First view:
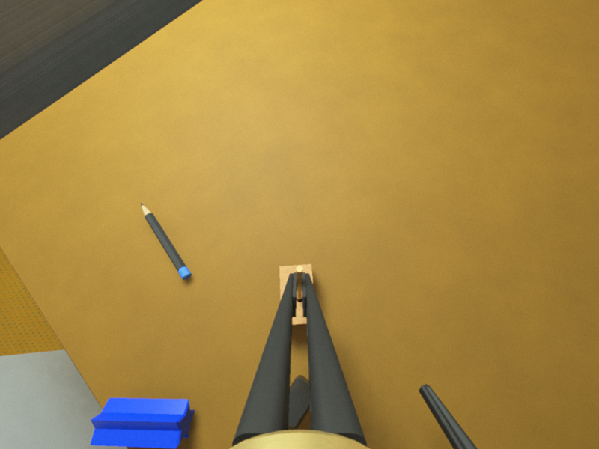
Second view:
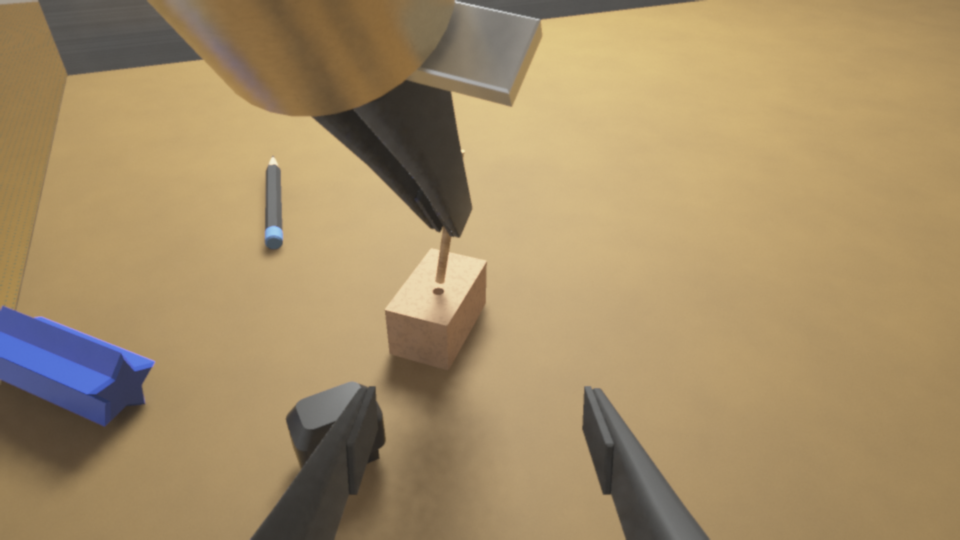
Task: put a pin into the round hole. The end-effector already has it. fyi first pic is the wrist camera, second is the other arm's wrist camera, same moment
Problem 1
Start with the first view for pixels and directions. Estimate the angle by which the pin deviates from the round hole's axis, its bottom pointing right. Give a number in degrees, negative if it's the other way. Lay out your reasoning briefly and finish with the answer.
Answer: Bottom at (299, 296)
50 mm back along its center line: (299, 273)
If it were straight, that would be at (293, 288)
The difference has a component of 6.1 px right
At about 1.59 px/mm, that's 6.1 / 1.59 = 3.8 mm
Its back end leans asin(3.8 / 50) = 4° that way, so its bottom points left
=> -4
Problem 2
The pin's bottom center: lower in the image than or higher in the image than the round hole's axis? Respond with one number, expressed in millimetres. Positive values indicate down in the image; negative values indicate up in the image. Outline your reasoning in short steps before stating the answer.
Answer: Bottom at (299, 296), round hole at (299, 299)
Gap along the axis ≈ 4.3 mm
Pushed straight in, it lands at (299, 297)
Its miss has a component of 1.9 px up in the image
Scale that way ≈ 1.27 px/mm
Offset = 1.9 / 1.27 = 1.5 mm
=> -1.5
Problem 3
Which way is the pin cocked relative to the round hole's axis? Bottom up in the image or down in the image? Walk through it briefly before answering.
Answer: Bottom at (299, 296)
50 mm back along its center line: (299, 273)
If it were straight, that would be at (293, 288)
The difference has a component of 15.5 px up in the image
At about 1.61 px/mm, that's 15.5 / 1.61 = 9.6 mm
Its back end leans asin(9.6 / 50) = 11° that way, so its bottom points down in the image
=> Down
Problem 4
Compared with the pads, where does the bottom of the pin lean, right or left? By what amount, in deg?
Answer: 0°
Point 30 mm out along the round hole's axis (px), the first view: (296, 295)
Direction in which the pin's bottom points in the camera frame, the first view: [0.00, 0.54, 0.84]
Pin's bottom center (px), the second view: (439, 281)
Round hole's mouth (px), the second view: (438, 291)
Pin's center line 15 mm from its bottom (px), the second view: (444, 250)
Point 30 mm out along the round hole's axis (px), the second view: (436, 232)
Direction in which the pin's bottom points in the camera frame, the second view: [-0.16, 0.87, 0.47]
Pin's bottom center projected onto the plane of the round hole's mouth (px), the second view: (440, 289)
